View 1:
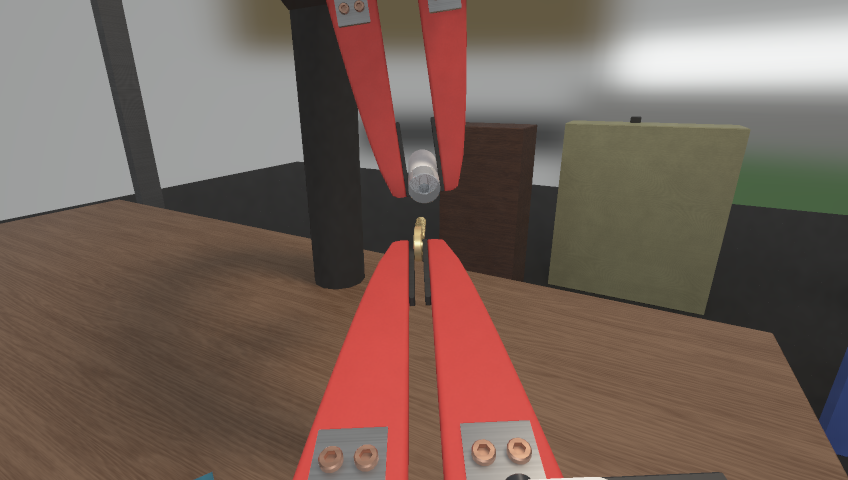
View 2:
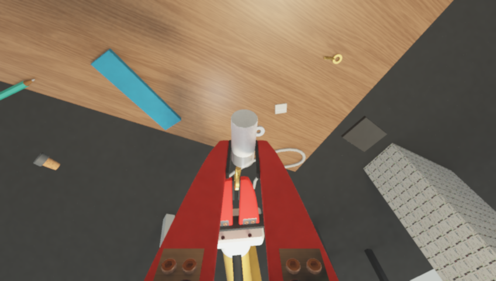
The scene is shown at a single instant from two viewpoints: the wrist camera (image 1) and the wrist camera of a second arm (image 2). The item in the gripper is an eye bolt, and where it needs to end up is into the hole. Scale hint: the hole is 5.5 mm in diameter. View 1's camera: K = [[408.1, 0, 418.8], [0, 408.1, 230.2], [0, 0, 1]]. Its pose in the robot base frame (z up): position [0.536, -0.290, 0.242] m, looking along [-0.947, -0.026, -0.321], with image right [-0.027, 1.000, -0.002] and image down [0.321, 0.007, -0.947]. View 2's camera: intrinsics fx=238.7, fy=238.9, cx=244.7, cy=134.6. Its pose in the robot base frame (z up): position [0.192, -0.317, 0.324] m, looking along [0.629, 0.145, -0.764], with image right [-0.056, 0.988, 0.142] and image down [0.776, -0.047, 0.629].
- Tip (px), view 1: (421, 221)
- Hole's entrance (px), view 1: (424, 188)
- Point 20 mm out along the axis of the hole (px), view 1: (425, 204)
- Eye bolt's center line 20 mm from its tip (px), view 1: (418, 241)
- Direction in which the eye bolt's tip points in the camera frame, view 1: [0.06, -0.47, 0.88]
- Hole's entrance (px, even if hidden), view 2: (242, 158)
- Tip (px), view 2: (238, 168)
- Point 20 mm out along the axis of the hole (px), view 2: (242, 172)
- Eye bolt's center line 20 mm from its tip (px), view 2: (236, 180)
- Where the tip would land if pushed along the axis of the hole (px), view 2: (238, 151)
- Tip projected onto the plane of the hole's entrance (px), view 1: (420, 201)
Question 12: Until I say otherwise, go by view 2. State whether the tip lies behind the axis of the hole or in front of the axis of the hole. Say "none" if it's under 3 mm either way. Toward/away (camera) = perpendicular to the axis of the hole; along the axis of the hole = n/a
Behind
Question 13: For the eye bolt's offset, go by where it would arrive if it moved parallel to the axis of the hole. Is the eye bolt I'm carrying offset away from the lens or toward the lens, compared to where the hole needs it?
It's offset away from the lens.
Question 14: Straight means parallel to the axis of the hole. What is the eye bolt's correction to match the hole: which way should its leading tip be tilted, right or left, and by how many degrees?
Left, 4 degrees
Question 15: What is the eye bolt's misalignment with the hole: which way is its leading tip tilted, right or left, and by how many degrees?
Right, 4 degrees
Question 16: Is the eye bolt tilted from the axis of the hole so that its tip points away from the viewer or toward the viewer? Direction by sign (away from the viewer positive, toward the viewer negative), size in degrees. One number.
0
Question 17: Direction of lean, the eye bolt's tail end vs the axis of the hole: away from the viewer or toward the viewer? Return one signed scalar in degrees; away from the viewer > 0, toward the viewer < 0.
0
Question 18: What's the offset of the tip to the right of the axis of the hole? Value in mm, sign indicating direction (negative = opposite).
-3.3
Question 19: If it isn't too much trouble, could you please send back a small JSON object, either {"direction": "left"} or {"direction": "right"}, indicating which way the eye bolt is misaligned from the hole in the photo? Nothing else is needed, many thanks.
{"direction": "left"}
